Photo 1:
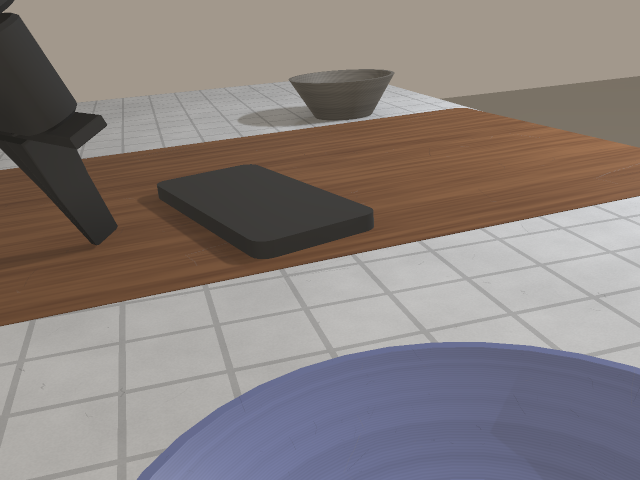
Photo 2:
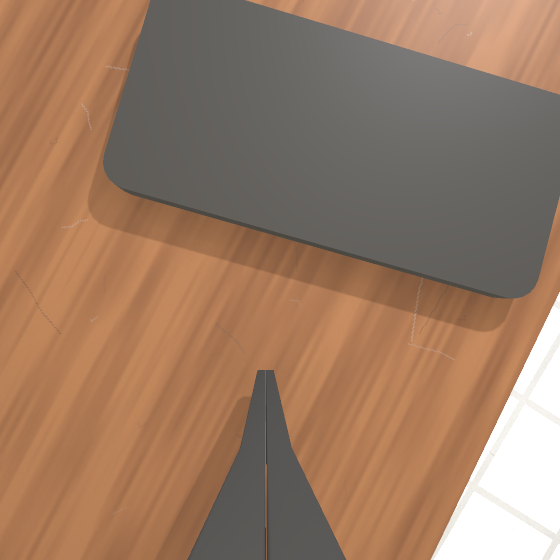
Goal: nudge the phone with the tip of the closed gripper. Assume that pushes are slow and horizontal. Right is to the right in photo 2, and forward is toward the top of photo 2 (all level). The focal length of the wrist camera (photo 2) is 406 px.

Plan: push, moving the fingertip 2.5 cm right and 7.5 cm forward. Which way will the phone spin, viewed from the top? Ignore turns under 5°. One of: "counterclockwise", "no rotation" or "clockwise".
no rotation
